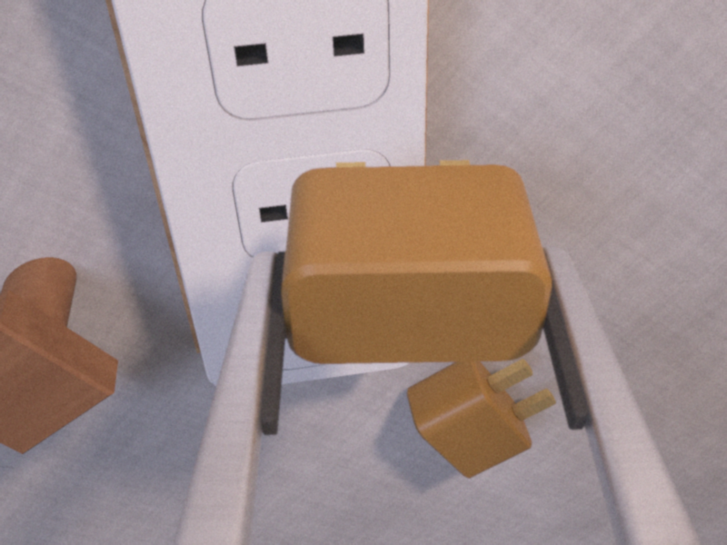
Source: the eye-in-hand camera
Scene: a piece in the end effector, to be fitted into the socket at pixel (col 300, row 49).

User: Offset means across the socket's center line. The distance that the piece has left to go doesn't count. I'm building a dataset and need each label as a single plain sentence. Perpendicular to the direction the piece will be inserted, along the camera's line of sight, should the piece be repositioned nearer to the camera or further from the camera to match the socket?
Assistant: It should be repositioned nearer to the camera.
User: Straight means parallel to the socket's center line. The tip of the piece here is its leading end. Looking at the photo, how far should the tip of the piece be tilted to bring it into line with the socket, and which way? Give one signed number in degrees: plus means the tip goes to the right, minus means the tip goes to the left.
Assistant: -8°
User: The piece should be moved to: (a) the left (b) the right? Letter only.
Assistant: a
